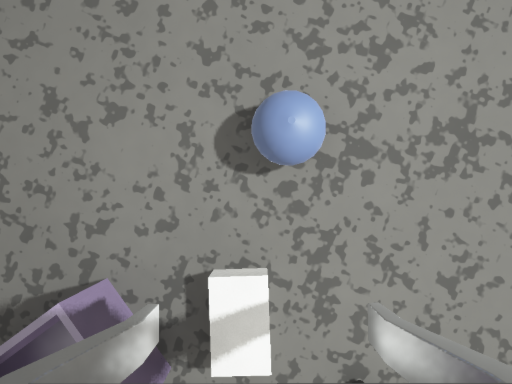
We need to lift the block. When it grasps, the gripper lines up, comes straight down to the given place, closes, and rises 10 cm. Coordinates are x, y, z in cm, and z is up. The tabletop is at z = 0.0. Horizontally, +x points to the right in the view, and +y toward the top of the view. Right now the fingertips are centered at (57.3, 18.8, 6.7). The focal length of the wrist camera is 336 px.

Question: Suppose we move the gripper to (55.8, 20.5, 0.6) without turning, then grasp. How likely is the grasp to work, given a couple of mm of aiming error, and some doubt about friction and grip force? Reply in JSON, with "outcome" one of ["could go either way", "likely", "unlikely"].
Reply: {"outcome": "could go either way"}

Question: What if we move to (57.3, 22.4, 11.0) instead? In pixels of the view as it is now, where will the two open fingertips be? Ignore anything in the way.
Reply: (119, 259) and (409, 256)

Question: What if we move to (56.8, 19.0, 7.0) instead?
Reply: (147, 321) and (360, 320)
